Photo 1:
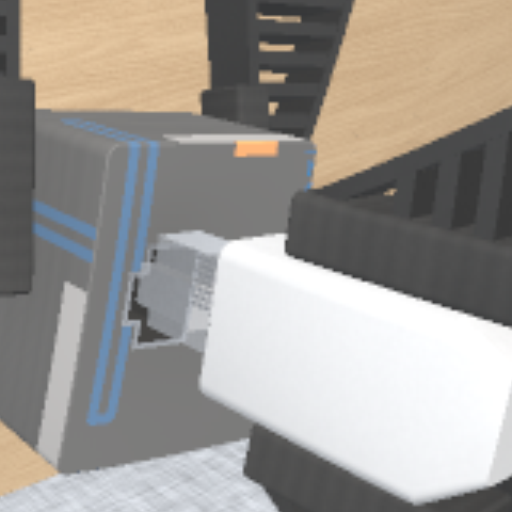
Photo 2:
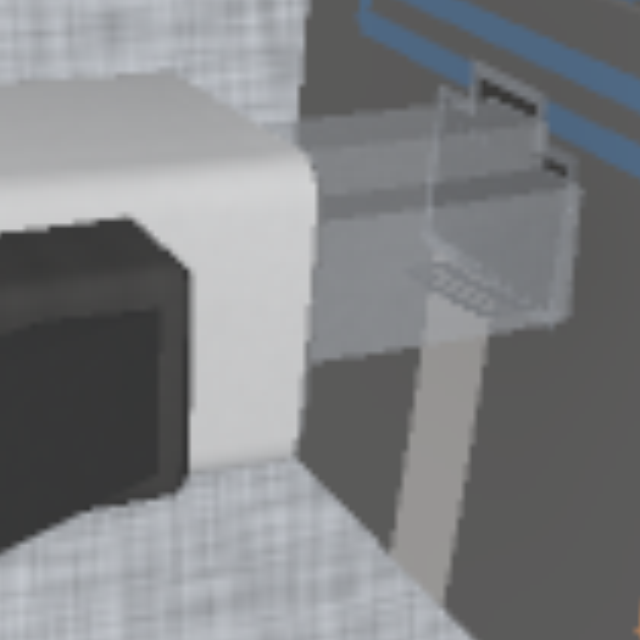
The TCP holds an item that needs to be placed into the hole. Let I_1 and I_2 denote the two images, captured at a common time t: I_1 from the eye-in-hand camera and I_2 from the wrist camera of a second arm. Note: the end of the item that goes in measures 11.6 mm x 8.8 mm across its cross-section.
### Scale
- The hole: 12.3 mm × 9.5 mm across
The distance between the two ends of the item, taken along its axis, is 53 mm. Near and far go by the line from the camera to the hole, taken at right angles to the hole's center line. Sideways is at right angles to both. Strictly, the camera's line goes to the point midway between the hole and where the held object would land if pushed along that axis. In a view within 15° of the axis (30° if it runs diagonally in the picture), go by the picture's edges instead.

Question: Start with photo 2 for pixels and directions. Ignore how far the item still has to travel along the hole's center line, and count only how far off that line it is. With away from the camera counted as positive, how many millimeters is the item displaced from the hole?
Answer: -2 mm

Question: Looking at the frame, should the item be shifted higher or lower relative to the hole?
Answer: Higher

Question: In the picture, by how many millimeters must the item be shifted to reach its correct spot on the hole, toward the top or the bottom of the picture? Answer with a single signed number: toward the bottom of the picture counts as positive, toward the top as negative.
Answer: -1 mm
